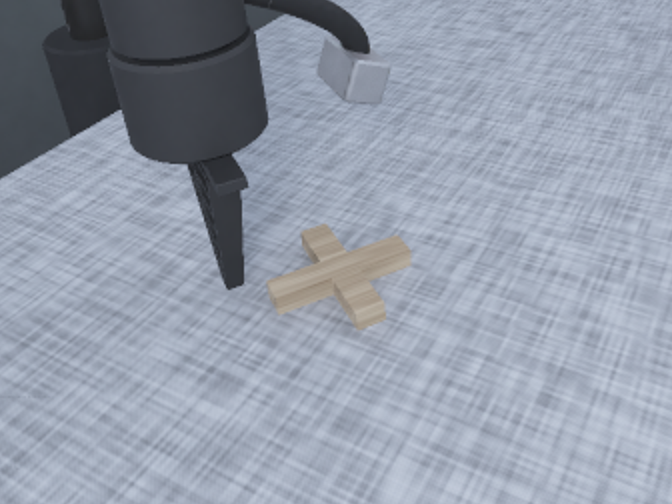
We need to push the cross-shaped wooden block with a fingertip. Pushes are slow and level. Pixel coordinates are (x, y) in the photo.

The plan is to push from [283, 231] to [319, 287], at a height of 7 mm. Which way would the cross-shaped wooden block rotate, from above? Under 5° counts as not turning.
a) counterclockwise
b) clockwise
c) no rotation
a
